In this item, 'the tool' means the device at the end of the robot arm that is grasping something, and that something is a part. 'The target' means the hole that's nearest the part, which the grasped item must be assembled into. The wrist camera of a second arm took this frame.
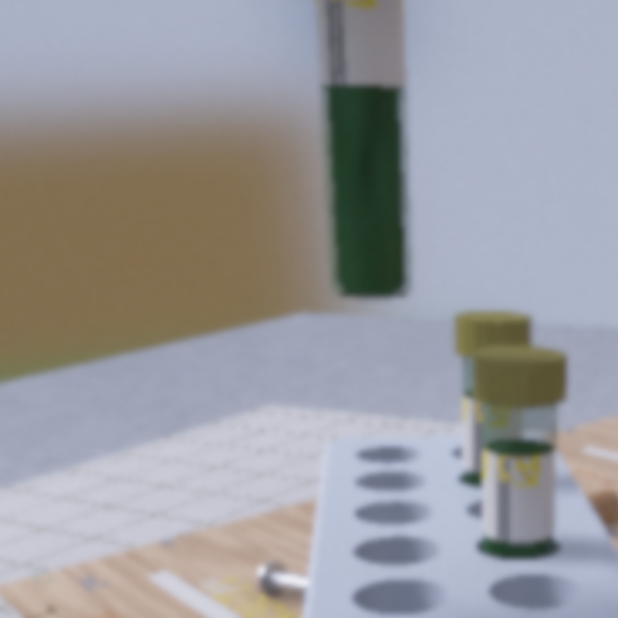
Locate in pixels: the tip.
(372, 294)
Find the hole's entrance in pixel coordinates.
(397, 550)
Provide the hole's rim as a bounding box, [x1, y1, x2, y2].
[353, 535, 441, 565]
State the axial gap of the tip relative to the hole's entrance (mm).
41.4
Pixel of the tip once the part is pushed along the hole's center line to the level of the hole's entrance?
(382, 553)
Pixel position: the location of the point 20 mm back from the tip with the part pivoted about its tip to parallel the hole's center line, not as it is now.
(366, 150)
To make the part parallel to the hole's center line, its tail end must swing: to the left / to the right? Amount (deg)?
0°
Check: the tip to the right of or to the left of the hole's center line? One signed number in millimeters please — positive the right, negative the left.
-2.5
